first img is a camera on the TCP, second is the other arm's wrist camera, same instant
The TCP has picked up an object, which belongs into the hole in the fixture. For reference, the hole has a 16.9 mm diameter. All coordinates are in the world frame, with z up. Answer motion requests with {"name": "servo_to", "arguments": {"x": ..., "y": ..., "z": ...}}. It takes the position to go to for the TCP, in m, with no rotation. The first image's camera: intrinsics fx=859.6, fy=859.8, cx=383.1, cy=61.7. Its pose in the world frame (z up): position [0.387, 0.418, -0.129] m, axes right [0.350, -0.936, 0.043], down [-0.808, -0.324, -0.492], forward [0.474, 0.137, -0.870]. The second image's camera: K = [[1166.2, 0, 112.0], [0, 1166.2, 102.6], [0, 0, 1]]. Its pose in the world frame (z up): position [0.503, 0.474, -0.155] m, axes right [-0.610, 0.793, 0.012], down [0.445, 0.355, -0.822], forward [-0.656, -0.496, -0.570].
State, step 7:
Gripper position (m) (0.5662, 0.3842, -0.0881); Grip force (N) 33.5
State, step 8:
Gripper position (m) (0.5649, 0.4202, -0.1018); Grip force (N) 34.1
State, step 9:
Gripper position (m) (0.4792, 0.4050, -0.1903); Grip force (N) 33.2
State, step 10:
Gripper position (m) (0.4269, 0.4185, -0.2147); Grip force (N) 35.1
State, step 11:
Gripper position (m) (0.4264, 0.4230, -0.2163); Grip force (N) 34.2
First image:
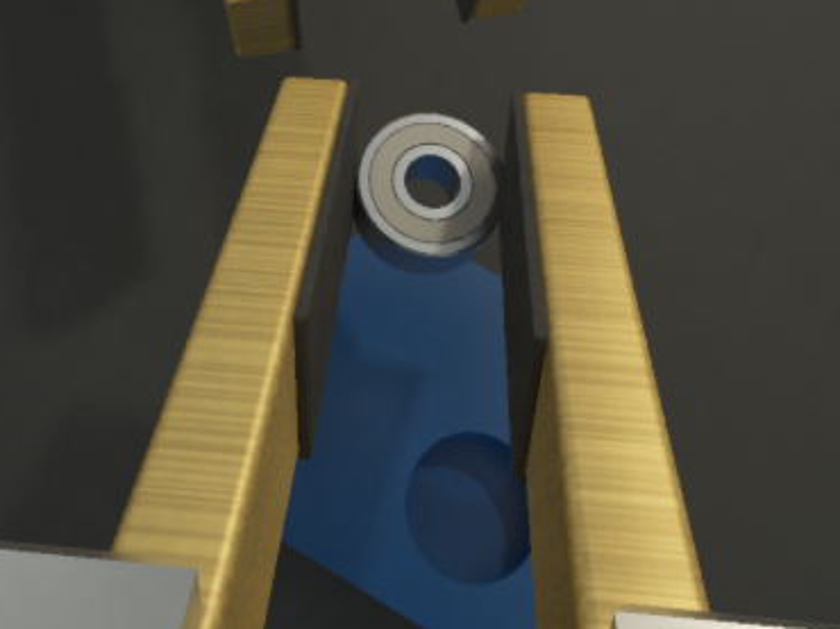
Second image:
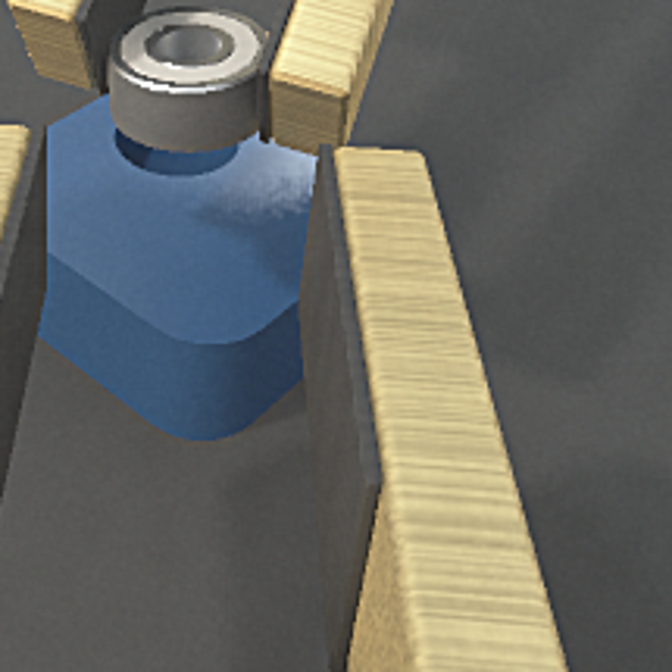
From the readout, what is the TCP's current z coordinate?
-0.2163 m
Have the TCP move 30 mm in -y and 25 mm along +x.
{"name": "servo_to", "arguments": {"x": 0.4514, "y": 0.3930, "z": -0.2163}}
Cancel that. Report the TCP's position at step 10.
(0.4269, 0.4185, -0.2147)
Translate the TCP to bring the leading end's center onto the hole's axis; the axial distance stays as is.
{"name": "servo_to", "arguments": {"x": 0.4016, "y": 0.4054, "z": -0.2163}}
